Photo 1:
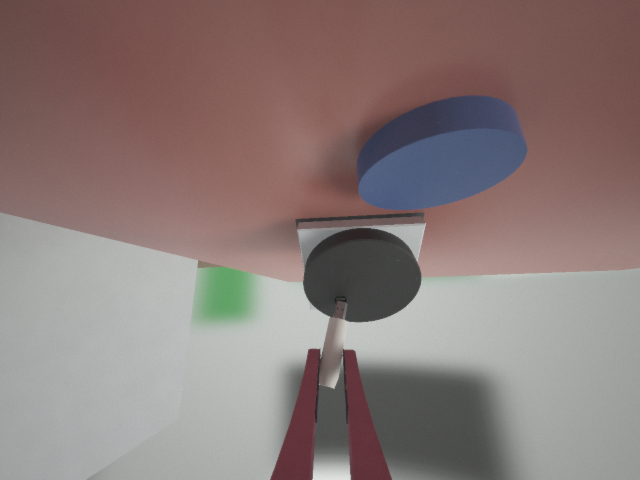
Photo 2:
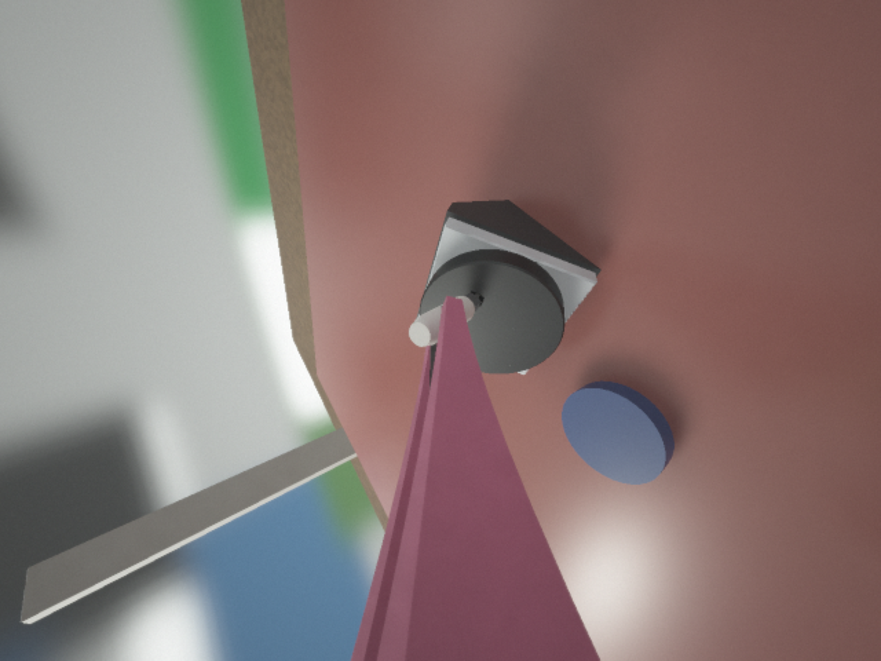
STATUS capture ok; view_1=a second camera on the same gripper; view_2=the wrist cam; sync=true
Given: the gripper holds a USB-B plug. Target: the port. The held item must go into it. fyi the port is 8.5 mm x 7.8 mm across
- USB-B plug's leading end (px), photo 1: [341, 302]
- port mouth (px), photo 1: [340, 299]
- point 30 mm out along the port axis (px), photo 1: [342, 339]
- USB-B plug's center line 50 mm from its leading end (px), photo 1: [326, 385]
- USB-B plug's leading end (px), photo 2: [473, 302]
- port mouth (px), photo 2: [475, 299]
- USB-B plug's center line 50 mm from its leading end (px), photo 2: [420, 334]
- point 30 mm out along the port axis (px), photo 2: [464, 338]
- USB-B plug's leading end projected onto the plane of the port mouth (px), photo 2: [474, 300]
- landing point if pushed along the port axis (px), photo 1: [341, 300]

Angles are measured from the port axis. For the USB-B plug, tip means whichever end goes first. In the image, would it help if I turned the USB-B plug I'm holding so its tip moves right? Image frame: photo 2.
No

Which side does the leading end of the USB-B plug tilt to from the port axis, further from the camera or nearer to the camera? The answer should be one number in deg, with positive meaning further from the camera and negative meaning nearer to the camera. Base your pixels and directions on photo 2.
+16

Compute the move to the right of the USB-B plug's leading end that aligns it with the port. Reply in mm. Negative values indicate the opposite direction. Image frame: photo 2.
+0.7
